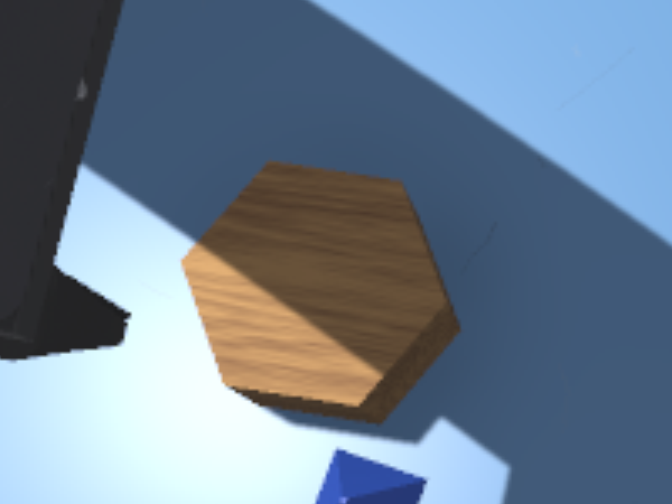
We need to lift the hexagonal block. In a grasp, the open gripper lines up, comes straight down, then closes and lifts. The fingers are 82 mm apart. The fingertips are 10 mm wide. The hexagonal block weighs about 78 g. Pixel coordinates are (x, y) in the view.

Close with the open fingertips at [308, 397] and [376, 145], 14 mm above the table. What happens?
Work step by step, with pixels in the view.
Way in: a finger hits the hexagonal block at [276, 382].
Answer: A finger hits the hexagonal block on the way in.
